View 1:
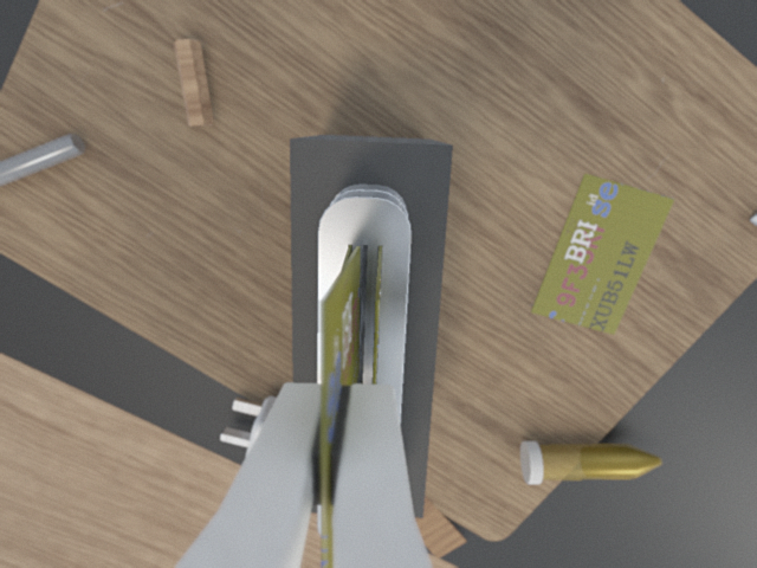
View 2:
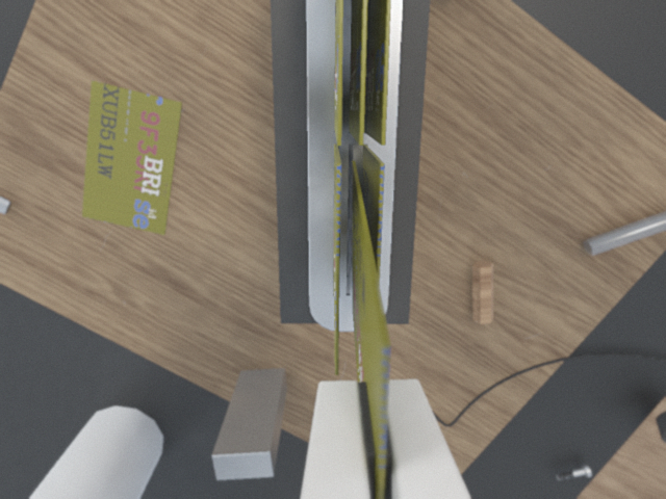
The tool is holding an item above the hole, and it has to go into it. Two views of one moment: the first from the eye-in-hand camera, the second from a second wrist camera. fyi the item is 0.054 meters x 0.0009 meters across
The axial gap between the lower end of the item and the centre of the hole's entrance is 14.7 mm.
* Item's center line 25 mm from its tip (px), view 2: (358, 283)
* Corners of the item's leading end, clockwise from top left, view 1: (357, 250), (360, 250), (359, 415), (356, 415)
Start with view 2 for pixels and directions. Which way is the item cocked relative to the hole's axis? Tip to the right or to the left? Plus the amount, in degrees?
Right, 1°
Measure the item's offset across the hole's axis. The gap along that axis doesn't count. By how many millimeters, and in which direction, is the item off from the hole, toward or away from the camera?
3 mm away from the camera
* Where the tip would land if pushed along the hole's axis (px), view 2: (351, 231)
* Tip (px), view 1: (358, 335)
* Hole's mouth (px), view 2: (349, 223)
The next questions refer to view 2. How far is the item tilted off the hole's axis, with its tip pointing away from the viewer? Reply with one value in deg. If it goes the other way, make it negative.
-8
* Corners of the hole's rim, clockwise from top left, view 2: (348, 146), (353, 146), (350, 293), (346, 293)
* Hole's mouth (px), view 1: (362, 325)
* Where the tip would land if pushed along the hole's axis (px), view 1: (360, 317)
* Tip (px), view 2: (353, 243)
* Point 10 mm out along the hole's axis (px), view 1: (361, 337)
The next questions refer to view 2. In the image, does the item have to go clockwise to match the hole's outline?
Yes.
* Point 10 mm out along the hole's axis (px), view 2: (350, 231)
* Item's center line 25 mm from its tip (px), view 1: (352, 360)
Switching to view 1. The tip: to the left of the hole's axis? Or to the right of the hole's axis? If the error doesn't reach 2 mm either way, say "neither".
neither
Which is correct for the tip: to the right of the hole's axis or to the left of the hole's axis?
Left
